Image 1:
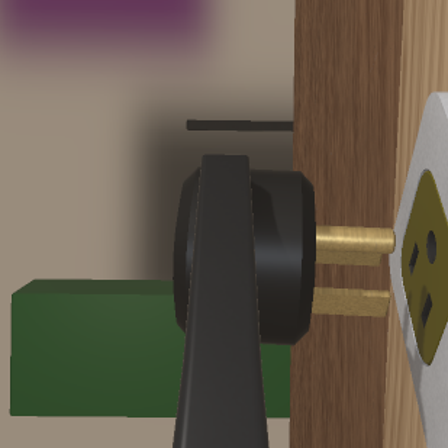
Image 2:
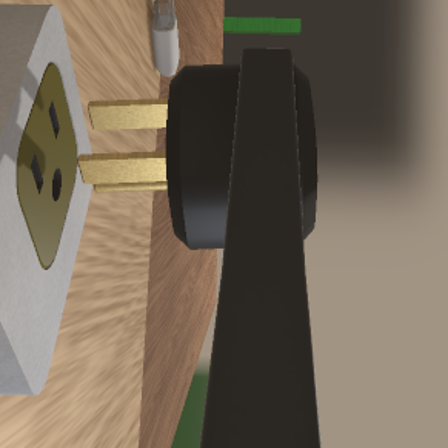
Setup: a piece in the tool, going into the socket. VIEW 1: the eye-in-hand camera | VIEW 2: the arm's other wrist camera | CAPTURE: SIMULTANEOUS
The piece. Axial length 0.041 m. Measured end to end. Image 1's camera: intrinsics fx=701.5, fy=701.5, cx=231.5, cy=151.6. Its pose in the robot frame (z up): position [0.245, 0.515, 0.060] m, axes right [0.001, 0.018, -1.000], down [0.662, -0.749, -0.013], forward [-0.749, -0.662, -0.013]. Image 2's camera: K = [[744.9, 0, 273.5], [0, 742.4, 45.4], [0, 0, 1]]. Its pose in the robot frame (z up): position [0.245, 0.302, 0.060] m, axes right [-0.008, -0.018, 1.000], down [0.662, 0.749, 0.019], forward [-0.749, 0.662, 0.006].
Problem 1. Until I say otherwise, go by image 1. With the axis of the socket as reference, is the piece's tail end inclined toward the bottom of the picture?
No
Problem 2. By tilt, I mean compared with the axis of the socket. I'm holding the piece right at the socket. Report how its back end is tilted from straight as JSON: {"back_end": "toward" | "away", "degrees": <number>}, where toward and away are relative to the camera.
{"back_end": "away", "degrees": 3}
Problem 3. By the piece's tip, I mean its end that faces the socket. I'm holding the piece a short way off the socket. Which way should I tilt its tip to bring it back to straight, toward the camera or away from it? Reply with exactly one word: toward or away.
away
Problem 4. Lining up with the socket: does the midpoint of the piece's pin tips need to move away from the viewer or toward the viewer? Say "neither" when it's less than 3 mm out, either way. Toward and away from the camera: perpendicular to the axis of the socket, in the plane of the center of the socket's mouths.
neither
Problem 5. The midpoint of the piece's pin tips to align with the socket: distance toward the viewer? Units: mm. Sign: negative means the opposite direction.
0.7
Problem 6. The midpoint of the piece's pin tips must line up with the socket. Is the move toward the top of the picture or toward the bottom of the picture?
Down
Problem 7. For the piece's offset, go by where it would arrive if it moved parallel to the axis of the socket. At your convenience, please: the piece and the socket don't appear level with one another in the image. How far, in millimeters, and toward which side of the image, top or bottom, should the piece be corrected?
Toward the bottom, 1.0 mm
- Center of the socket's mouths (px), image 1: (425, 267)
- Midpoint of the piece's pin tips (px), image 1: (389, 261)
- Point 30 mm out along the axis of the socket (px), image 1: (270, 265)
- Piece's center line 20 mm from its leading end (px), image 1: (286, 256)
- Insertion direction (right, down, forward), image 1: [1.00, 0.01, 0.01]
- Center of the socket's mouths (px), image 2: (51, 164)
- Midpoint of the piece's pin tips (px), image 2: (89, 160)
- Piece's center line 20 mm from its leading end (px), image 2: (199, 155)
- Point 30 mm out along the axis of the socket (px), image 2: (215, 167)
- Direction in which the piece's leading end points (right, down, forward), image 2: [-1.00, 0.03, -0.04]
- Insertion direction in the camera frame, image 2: [-1.00, -0.02, -0.01]
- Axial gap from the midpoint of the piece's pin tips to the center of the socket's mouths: 6.8 mm
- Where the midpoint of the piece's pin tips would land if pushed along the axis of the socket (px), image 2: (52, 159)
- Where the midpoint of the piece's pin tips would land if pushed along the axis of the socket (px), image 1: (423, 261)
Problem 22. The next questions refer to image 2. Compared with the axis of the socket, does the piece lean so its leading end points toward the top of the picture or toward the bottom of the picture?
Down
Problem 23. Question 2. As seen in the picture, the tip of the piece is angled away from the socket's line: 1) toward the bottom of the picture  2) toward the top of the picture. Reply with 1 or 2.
1
